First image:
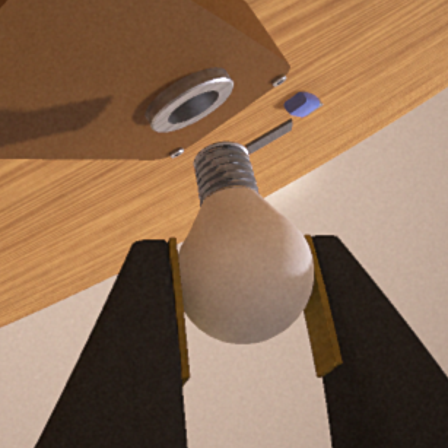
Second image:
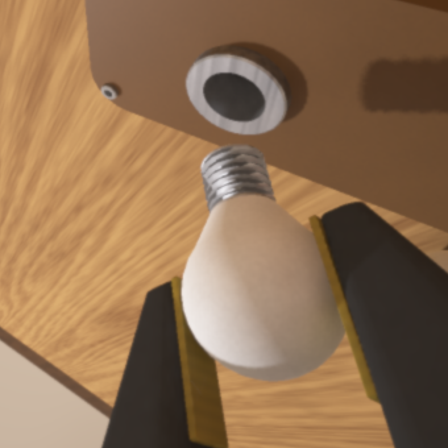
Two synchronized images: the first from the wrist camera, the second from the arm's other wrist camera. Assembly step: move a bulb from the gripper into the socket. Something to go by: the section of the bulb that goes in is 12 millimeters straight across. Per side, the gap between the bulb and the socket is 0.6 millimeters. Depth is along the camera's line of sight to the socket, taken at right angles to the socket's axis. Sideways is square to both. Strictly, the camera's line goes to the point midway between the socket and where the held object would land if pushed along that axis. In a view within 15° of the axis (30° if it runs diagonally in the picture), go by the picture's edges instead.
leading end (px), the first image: (220, 158)
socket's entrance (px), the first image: (193, 107)
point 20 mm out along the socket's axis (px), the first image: (236, 184)
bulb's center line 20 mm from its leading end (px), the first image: (238, 242)
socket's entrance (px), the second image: (233, 97)
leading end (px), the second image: (231, 162)
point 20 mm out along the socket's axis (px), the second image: (193, 167)
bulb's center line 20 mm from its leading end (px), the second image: (253, 256)
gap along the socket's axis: 14.5 mm
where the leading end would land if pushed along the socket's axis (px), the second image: (257, 112)
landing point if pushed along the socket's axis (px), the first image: (188, 101)
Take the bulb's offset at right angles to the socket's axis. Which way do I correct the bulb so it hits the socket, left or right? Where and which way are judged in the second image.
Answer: left
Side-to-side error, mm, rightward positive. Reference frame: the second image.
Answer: 5.7 mm
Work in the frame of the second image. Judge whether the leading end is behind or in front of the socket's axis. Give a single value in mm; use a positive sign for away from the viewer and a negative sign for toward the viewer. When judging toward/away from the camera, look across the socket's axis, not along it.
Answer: +0.6
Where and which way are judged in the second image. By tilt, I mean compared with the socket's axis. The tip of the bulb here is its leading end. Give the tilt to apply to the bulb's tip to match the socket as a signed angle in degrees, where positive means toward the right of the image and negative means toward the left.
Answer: +30°
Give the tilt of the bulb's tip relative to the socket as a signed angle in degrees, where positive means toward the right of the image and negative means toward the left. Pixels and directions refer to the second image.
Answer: -30°
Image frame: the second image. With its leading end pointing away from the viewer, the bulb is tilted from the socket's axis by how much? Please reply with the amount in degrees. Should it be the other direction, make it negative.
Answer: +10
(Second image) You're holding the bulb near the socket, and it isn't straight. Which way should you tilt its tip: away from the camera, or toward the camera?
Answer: toward
